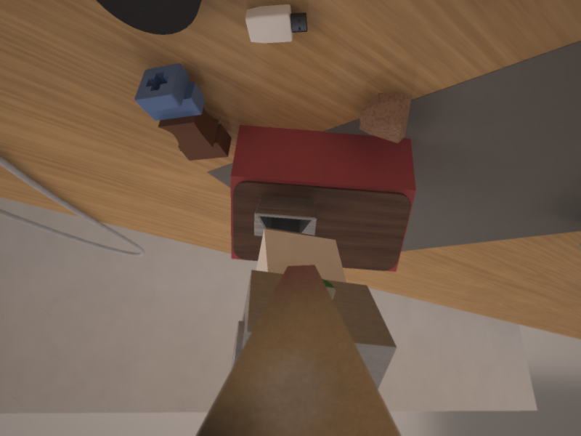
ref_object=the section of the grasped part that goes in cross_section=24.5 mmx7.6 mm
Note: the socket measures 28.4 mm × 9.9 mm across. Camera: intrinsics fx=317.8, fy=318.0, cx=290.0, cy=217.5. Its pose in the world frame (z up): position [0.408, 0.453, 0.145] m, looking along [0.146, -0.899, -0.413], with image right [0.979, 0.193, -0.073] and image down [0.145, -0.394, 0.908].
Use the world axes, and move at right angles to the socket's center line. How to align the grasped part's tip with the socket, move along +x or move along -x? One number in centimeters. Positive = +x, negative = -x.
-0.25
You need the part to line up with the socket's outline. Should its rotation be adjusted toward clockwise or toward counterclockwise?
It should be adjusted toward counterclockwise.
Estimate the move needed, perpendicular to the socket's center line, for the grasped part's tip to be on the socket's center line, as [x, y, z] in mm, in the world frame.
[-2.5, -4.3, 3.3]
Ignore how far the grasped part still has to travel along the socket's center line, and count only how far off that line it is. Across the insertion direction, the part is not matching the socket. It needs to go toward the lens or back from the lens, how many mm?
Back from the lens, 5.2 mm.
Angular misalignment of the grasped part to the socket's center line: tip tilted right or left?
left
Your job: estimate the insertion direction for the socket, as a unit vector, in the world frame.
[0.11, -0.65, -0.75]
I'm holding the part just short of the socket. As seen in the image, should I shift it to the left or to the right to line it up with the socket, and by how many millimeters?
To the left, 3.1 mm
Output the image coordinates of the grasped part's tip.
(289, 238)
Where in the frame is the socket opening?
(284, 227)
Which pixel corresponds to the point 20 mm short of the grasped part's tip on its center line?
(293, 260)
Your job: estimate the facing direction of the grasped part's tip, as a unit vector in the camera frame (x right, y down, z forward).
[-0.07, -0.41, 0.91]
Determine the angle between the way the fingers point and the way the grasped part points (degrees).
6°
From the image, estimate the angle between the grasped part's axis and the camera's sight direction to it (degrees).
28°
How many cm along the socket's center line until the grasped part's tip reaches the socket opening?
2.20 cm
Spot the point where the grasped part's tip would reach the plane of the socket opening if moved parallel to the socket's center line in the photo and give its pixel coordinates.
(291, 219)
